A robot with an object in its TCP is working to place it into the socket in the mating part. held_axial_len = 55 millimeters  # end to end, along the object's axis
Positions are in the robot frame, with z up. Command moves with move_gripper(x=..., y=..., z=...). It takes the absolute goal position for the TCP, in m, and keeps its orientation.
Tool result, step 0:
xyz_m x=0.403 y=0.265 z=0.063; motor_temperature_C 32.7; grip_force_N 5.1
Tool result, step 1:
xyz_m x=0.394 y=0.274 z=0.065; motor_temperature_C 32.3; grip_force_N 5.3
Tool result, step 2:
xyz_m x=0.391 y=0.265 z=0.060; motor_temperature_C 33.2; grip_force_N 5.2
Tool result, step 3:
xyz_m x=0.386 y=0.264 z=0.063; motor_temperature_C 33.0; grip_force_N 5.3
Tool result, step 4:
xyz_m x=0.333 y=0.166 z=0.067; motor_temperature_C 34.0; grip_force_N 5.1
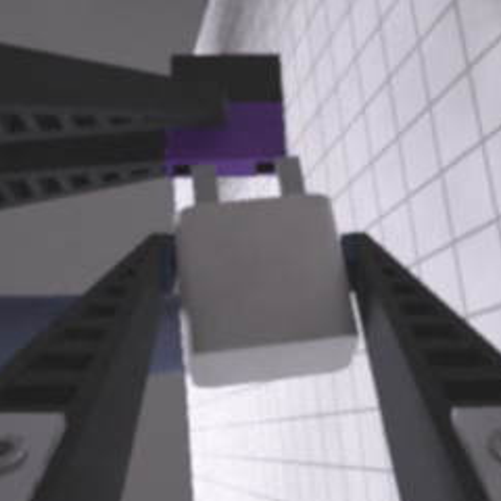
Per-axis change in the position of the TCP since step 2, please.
x=-0.058 y=-0.099 z=0.007

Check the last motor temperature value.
34.0 C

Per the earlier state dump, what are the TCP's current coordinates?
x=0.333 y=0.166 z=0.067
